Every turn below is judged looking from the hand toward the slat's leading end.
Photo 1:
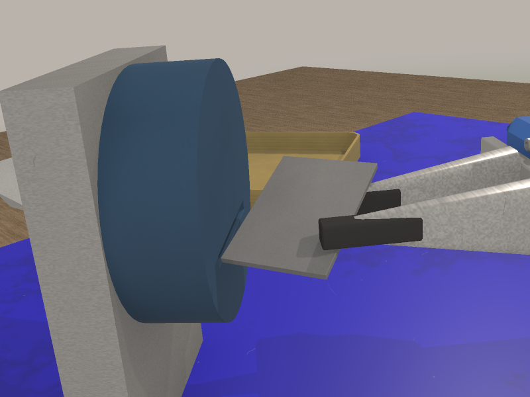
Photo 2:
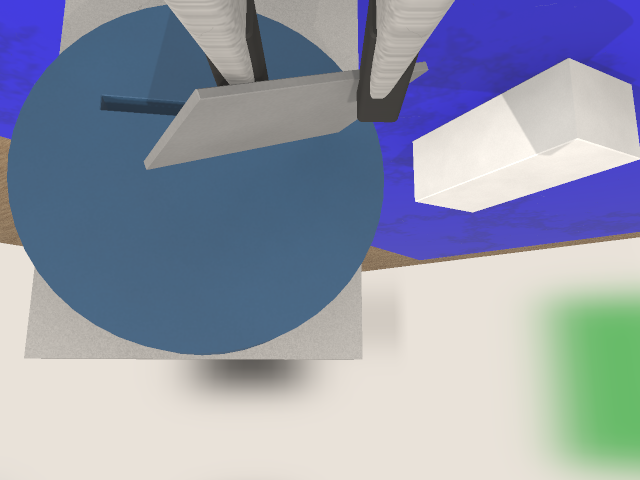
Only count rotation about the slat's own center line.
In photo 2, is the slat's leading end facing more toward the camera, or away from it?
away

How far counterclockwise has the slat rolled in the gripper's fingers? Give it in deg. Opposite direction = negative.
22.5
